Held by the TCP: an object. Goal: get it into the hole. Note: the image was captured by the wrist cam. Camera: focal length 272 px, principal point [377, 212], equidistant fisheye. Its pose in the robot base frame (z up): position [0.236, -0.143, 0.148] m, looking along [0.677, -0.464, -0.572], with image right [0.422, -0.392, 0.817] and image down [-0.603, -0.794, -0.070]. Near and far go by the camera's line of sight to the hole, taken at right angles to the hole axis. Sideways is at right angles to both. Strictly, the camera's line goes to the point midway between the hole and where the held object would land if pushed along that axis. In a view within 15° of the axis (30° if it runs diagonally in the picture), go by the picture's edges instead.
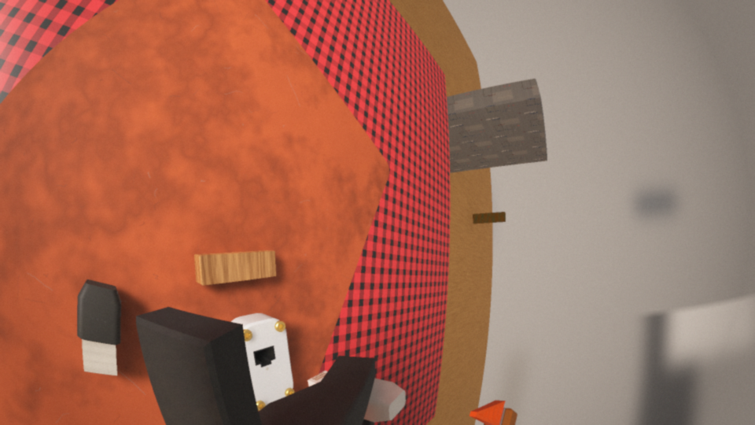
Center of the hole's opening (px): [264, 355]
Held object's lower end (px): [317, 381]
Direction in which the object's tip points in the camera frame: [-0.86, 0.10, 0.51]
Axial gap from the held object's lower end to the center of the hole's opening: 43.5 mm
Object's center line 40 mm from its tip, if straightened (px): [391, 411]
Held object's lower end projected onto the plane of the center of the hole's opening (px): [265, 353]
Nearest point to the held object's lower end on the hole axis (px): [316, 383]
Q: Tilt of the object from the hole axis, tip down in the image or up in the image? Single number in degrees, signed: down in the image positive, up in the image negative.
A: 4
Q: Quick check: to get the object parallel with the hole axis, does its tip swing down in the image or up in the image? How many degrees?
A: Up, 4°
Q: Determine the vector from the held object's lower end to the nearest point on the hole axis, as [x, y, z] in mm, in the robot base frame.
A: [-1.1, -0.1, 0.0]
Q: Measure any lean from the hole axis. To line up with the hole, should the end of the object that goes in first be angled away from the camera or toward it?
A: away
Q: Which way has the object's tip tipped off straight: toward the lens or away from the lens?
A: Toward the lens, by 2°.
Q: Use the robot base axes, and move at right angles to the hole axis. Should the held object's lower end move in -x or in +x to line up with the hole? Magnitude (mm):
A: -x, 1.1 mm
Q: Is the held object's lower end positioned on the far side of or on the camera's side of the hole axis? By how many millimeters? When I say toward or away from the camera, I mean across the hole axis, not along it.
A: Far side, 0.1 mm
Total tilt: 5°
